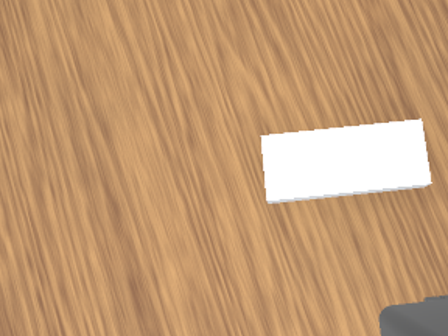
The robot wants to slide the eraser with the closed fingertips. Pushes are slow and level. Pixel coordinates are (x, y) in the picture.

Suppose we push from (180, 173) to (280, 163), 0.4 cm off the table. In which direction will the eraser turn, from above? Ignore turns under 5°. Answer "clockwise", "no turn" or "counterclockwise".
no turn

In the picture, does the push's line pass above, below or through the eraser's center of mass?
Through it

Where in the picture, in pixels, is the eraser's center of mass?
(344, 161)

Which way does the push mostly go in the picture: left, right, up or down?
right
